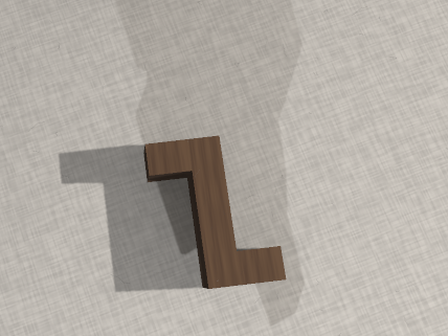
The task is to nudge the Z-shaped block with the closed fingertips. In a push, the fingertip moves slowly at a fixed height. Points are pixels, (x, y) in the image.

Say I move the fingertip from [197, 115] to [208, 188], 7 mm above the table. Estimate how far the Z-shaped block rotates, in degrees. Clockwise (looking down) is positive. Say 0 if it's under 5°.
0
